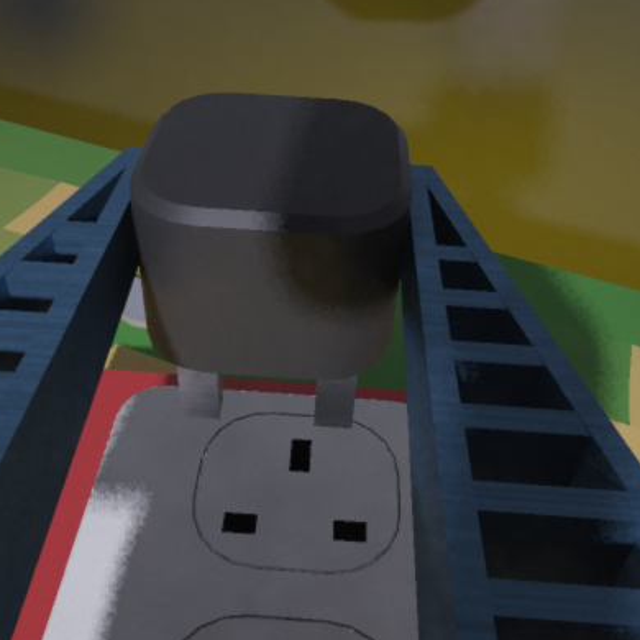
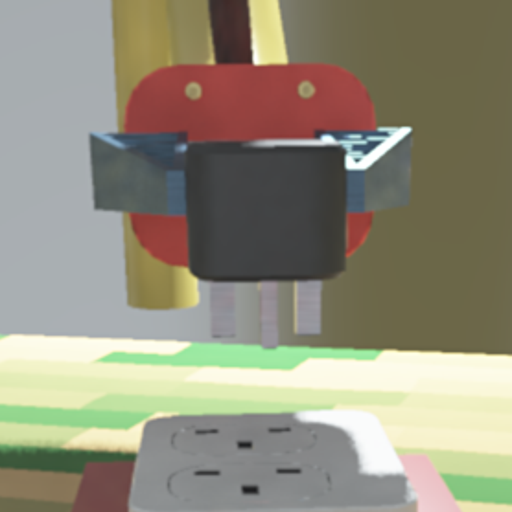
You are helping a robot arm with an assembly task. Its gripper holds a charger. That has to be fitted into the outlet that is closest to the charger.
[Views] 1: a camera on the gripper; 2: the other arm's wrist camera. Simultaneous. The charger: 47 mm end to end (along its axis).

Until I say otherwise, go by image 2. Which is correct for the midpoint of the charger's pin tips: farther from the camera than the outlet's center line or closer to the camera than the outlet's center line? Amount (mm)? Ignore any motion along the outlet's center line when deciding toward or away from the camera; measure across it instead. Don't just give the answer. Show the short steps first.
Image 2: bottom at (267, 341), outlet at (249, 481)
Image 1: bottom at (273, 372), outlet at (298, 485)
Let g be the gap along the axis, d the offset away from image 2's camera, and s the offset to the right in image 2
s ≈ 5.4 mm
In image 2 it looks 35.1 mm out along the axis: 0.96 g + 0.28 d = 35.1
In image 1 it looks 18.8 mm out along the axis: 0.56 g - 0.83 d + 0.05 s = 18.8
Solving: g = 36.0 mm, d = 2.0 mm
Final answer: 2.0 mm farther
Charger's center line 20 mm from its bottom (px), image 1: (274, 288)
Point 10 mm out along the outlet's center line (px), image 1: (299, 455)
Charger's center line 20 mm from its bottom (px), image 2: (266, 259)
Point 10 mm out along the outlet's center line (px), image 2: (248, 444)
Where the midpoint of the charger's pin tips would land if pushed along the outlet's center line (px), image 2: (269, 479)
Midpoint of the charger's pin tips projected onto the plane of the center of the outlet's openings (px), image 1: (271, 491)
